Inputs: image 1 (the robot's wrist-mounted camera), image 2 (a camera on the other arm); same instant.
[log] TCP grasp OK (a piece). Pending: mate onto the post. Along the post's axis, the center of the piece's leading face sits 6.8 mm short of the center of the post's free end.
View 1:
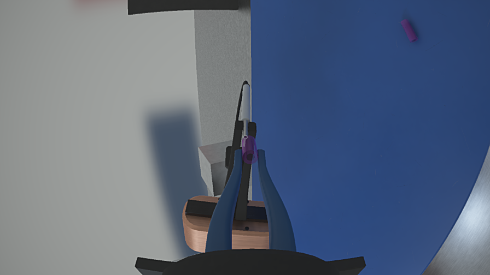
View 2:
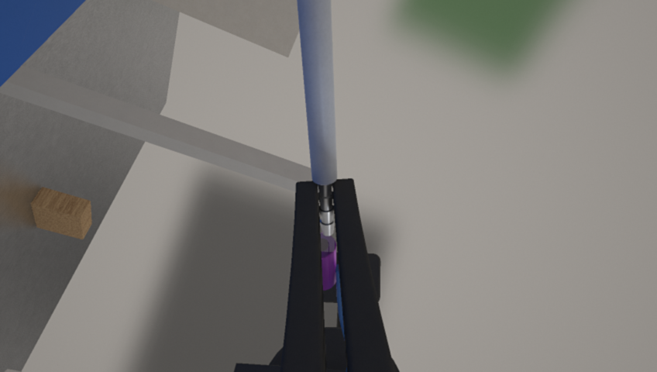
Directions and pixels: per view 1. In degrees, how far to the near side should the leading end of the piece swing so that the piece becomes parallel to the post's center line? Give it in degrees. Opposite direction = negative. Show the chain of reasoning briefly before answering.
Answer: Leading end at [248, 141]
20 mm back along its center line: [249, 152]
If it were straight, that would be at [248, 158]
The difference has a component of 4.9 px to the near side
At about 1.07 px/mm, that's 4.9 / 1.07 = 4.6 mm
Its tail end leans asin(4.6 / 20) = 13° that way, so its leading end points to the far side
=> 13
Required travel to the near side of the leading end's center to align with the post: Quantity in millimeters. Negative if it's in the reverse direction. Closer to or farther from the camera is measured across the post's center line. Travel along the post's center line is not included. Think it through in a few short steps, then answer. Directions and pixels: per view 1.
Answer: Leading end at [248, 141], post at [245, 137]
Gap along the axis ≈ 6.8 mm
Pushed straight on, it lands at [248, 136]
Its miss has a component of 0.4 px to the near side
Scale that way ≈ 1.0 px/mm
Offset = 0.4 / 1.0 = 0.4 mm
=> -0.4
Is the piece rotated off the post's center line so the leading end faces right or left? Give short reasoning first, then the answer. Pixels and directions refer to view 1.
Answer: Leading end at [248, 141]
20 mm back along its center line: [249, 152]
If it were straight, that would be at [248, 158]
The difference has a component of 1.1 px right
At about 1.4 px/mm, that's 1.1 / 1.4 = 0.8 mm
Its tail end leans asin(0.8 / 20) = 2° that way, so its leading end points left
=> Left
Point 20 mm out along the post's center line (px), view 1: [245, 152]
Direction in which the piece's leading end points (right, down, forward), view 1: [-0.04, -0.39, 0.92]
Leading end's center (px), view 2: [321, 244]
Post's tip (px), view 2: [327, 232]
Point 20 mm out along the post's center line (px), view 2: [330, 269]
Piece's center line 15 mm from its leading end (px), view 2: [322, 264]
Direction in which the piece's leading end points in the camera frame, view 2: [-0.02, -0.63, -0.78]
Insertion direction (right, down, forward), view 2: [-0.04, -0.79, -0.61]
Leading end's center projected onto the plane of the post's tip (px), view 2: [320, 231]
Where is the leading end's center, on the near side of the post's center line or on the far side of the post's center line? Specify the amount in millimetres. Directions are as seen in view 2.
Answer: 0.8 mm to the far side
